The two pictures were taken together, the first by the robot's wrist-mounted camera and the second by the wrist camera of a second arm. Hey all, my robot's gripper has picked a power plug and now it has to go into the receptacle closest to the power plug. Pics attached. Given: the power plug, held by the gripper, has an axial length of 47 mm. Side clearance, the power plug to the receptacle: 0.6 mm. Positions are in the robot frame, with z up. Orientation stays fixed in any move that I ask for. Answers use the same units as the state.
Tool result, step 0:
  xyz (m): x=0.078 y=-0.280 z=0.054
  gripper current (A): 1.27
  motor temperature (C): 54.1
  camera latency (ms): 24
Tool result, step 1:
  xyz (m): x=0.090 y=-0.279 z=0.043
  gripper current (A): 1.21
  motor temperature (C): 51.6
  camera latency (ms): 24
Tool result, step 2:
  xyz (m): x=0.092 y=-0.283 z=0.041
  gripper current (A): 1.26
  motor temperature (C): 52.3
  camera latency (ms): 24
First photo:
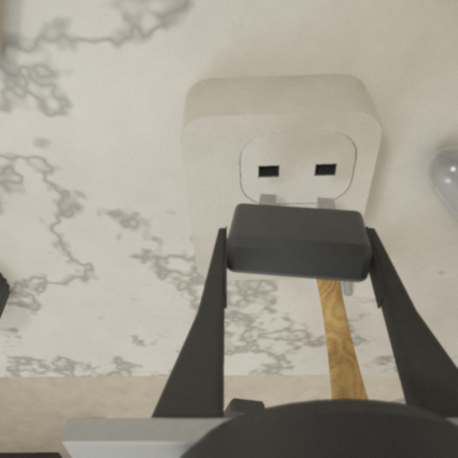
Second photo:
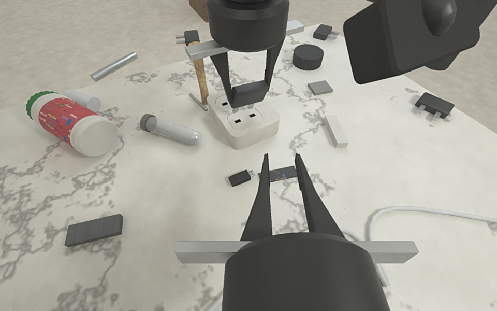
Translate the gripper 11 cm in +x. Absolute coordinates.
x=0.202 y=-0.283 z=0.041
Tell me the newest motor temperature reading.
52.3 C
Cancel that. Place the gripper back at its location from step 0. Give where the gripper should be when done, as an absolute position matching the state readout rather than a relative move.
x=0.078 y=-0.280 z=0.054
